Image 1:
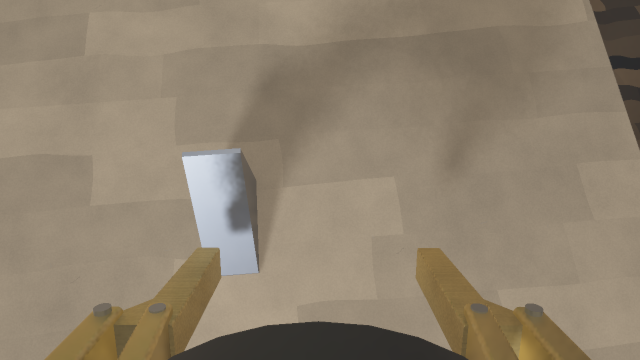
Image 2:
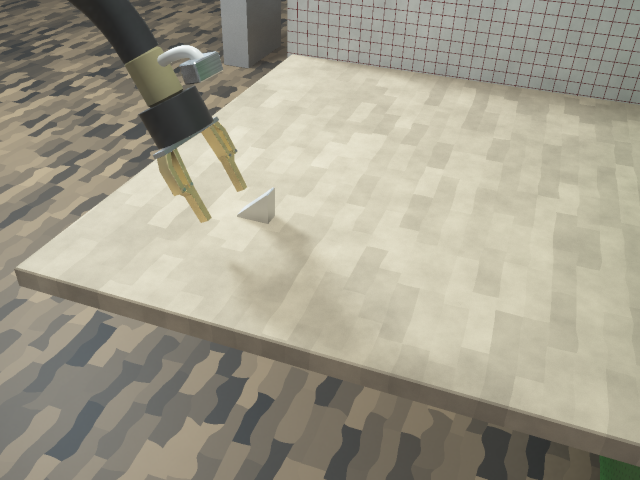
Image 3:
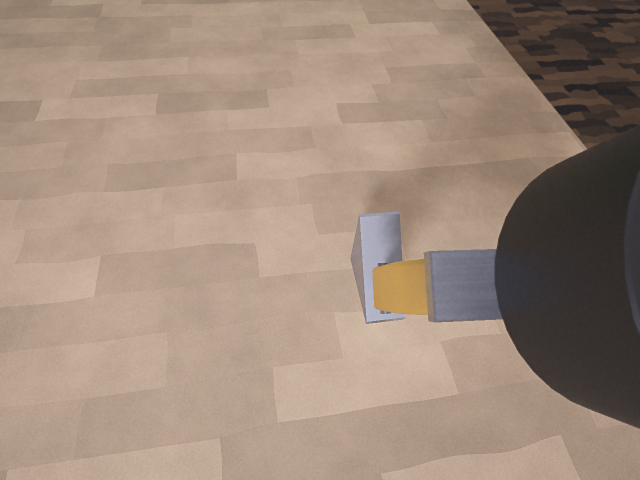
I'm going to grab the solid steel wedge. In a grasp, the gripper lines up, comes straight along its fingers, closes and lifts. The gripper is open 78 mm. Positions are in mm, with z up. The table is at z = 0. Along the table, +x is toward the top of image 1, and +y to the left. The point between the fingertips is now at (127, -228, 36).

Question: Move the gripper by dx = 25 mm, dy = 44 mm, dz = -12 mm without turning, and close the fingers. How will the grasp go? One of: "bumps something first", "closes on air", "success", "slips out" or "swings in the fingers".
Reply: success

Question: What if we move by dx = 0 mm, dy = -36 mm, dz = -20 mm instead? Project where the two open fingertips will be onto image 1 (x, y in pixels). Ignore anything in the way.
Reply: (311, 267) and (485, 267)

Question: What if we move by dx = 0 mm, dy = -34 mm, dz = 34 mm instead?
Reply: (303, 253) and (548, 254)

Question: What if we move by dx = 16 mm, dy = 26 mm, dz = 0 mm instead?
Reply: (160, 222) and (351, 222)
